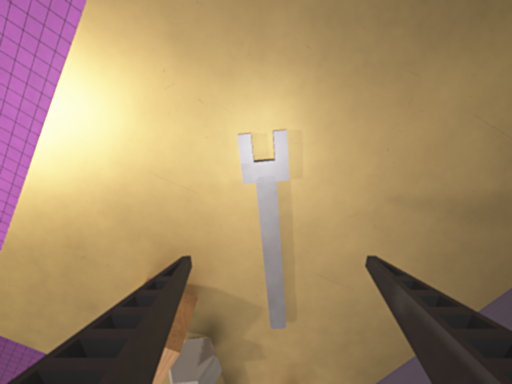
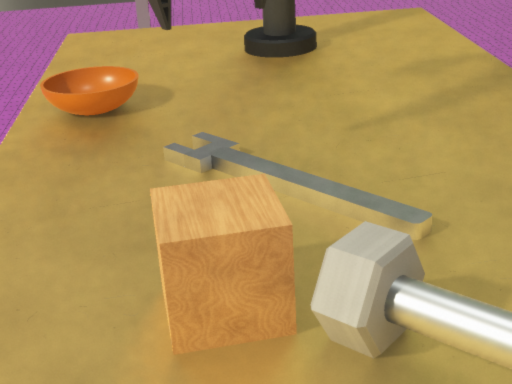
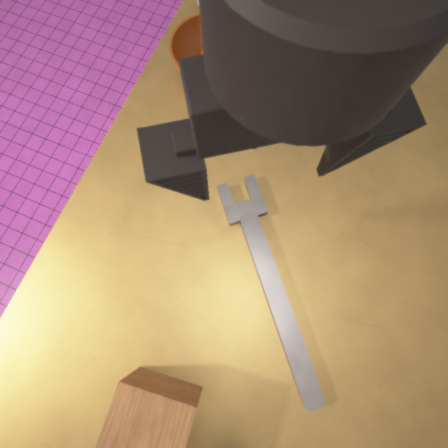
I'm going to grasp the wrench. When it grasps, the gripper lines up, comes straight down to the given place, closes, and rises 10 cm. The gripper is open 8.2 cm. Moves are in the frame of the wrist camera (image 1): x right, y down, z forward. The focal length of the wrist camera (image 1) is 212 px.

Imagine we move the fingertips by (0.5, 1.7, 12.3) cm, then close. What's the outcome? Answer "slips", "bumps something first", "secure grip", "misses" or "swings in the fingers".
secure grip
